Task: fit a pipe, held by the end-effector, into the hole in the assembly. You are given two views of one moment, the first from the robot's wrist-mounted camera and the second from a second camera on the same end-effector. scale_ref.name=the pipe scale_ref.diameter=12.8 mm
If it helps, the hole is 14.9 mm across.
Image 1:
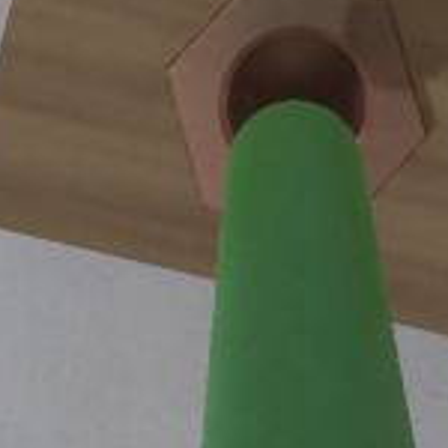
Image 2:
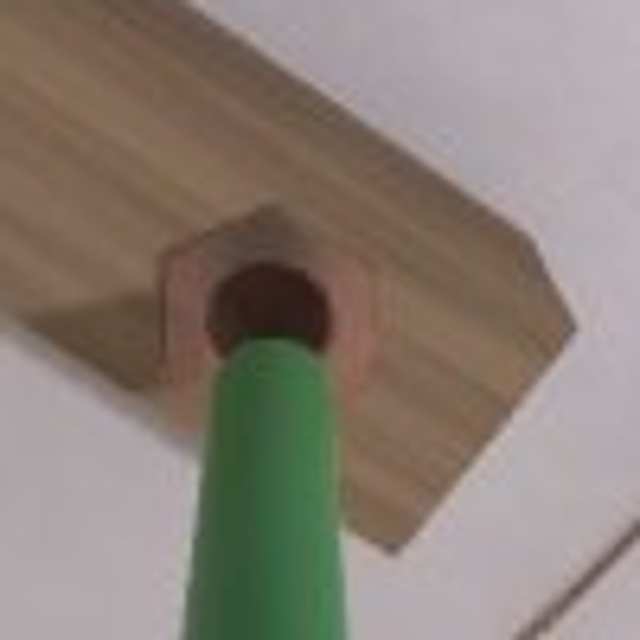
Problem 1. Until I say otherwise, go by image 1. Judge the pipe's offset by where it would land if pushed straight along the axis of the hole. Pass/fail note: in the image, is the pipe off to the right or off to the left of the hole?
Off to the left
